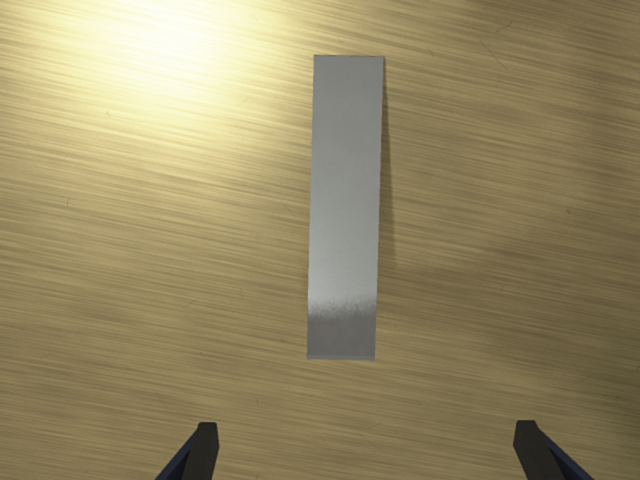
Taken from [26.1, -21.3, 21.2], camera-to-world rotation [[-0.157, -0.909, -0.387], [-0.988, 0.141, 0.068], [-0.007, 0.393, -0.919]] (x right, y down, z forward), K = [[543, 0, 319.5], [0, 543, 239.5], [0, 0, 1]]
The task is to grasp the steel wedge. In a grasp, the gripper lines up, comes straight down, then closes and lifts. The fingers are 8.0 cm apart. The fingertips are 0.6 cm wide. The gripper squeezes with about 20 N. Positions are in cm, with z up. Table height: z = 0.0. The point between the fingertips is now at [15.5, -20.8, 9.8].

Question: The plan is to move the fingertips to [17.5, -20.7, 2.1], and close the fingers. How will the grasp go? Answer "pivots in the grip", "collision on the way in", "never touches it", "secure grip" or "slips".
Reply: secure grip

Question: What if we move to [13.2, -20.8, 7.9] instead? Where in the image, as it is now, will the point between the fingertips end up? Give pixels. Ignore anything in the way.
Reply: [370, 445]

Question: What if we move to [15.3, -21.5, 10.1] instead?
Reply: [392, 443]

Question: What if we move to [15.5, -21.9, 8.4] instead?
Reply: [401, 395]

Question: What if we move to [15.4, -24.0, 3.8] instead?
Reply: [442, 308]

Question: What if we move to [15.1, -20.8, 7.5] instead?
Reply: [361, 389]

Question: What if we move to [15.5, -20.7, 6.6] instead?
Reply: [355, 363]
